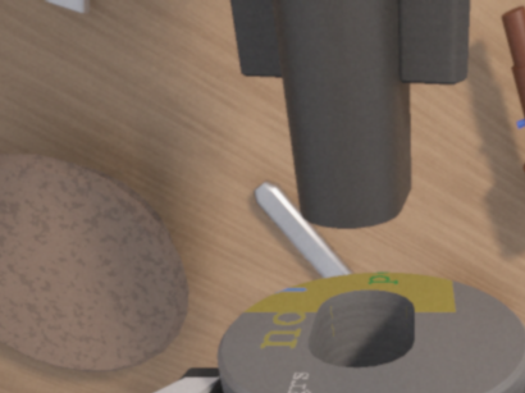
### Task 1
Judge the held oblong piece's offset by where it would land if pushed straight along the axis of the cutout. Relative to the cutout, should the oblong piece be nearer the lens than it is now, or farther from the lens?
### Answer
Nearer
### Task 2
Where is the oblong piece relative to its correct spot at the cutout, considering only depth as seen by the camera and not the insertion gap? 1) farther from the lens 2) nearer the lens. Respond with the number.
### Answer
1
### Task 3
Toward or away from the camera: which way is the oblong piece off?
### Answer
Away from the camera
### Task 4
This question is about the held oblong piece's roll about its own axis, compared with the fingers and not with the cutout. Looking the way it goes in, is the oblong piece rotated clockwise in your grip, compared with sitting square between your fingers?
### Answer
No
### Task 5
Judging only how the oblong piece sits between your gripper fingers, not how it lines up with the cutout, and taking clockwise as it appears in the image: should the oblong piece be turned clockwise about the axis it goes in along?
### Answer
Yes
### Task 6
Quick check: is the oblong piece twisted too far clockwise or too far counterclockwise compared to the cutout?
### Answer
clockwise
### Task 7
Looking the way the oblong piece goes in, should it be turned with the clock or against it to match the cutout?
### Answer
Against it
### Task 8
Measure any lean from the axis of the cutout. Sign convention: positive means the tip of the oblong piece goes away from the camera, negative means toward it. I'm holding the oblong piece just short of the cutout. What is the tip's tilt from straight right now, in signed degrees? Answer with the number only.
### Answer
4
